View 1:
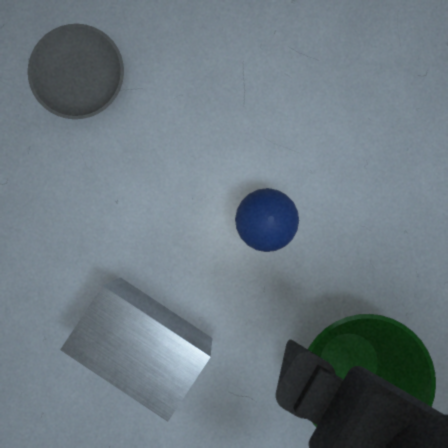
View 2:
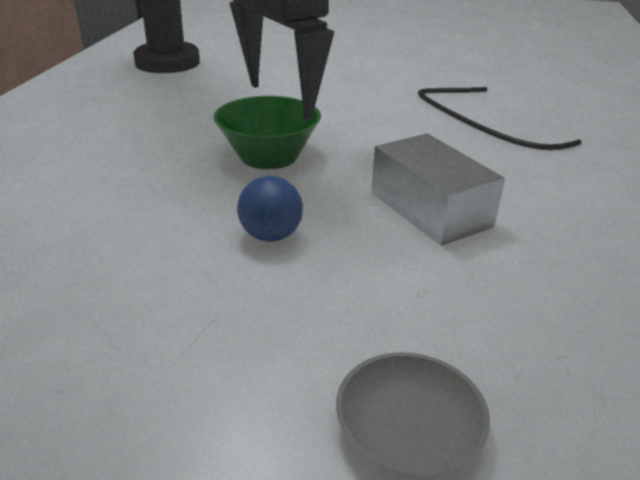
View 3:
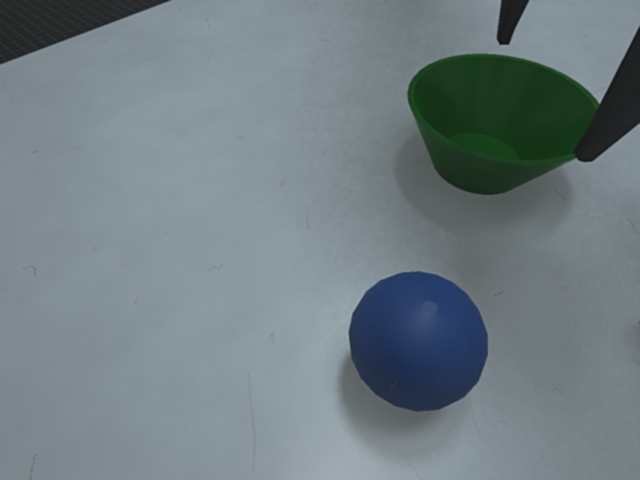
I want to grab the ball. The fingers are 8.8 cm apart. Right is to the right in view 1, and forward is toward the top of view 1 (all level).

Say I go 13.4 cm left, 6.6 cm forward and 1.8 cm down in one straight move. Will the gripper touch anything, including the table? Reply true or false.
false
